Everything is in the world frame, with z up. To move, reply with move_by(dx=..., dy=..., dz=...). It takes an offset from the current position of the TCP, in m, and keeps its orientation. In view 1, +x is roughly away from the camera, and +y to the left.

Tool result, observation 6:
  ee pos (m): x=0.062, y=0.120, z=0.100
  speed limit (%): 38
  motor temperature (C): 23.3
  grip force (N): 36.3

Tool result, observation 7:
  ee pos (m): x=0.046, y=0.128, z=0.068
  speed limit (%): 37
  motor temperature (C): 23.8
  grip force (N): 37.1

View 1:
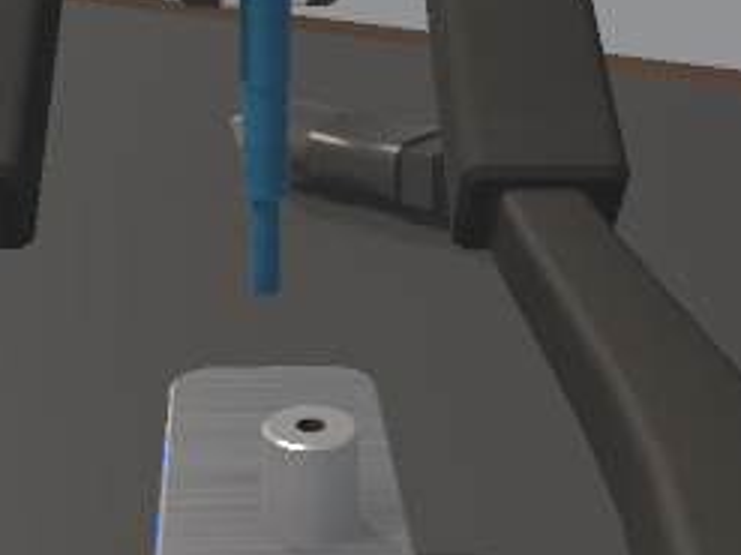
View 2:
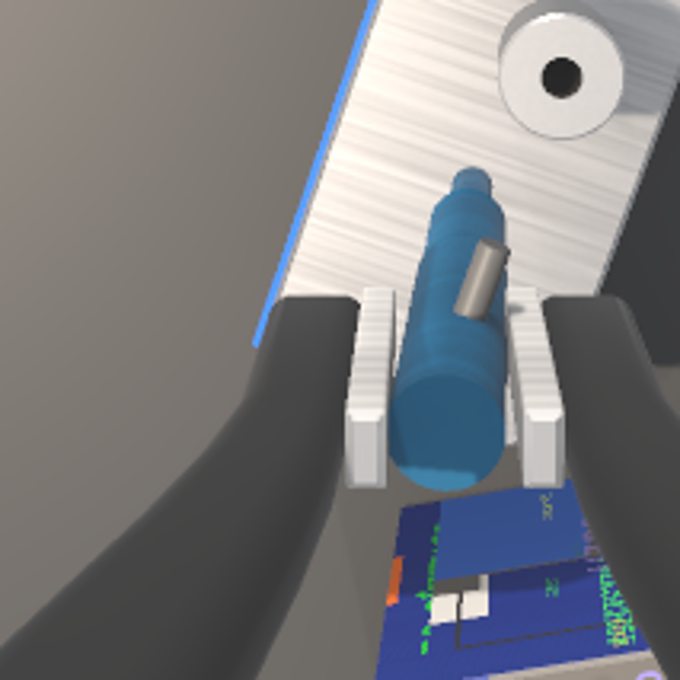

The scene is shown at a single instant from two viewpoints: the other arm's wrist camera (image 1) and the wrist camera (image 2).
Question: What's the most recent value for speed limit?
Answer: 37%

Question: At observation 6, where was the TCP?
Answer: x=0.062, y=0.120, z=0.100
